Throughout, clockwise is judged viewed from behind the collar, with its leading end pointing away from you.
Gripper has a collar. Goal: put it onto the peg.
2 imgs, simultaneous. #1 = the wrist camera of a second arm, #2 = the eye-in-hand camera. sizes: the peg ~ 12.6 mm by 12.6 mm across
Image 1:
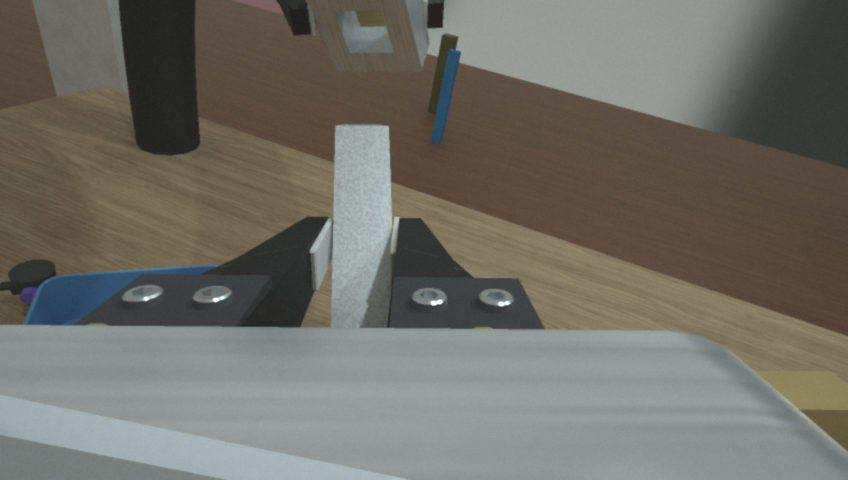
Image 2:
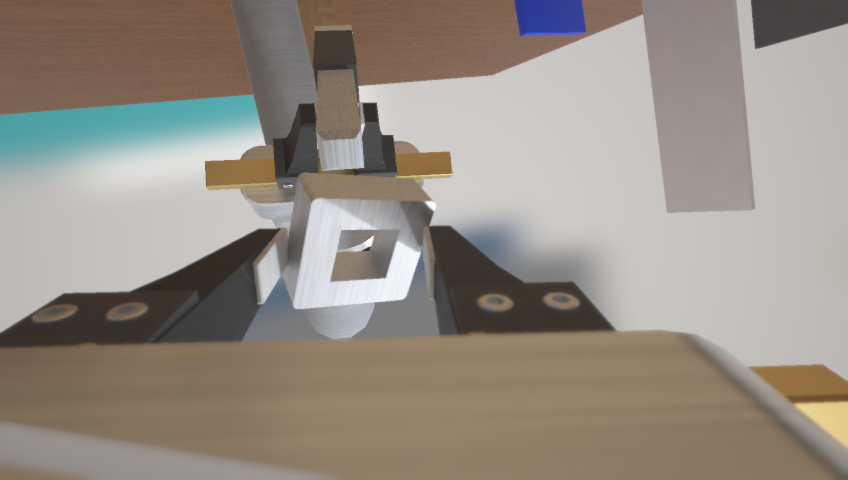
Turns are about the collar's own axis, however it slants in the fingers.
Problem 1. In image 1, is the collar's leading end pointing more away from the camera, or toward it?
Toward

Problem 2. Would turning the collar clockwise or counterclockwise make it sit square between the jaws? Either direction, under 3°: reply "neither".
Counterclockwise

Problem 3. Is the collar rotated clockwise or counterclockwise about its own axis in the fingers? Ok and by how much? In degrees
17° clockwise

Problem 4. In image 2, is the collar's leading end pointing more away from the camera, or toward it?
Away
